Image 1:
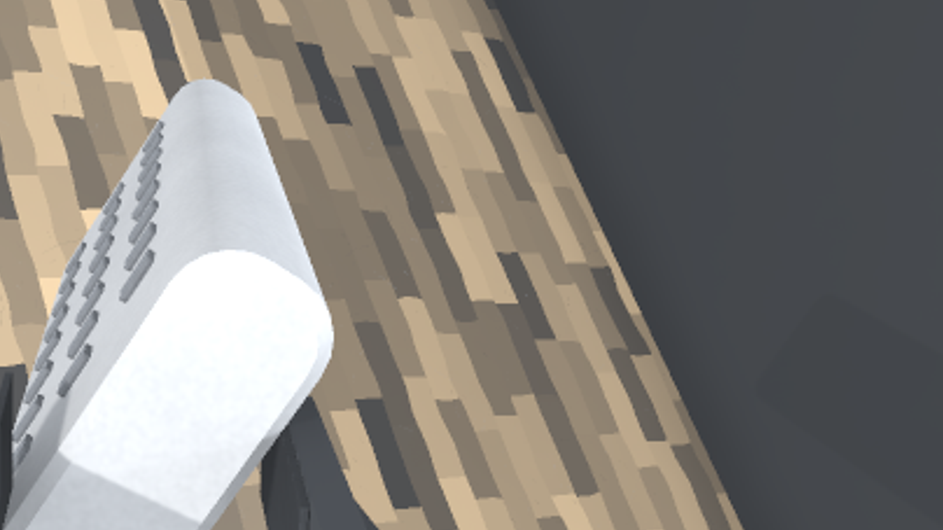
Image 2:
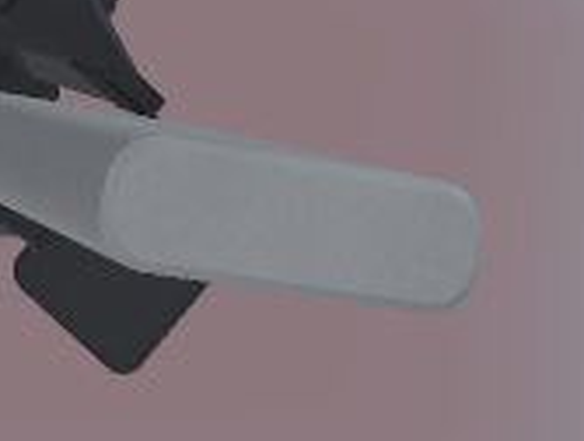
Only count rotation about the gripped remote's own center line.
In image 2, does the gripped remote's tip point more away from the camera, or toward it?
toward

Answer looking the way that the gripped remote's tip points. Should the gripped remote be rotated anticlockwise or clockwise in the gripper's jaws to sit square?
anticlockwise
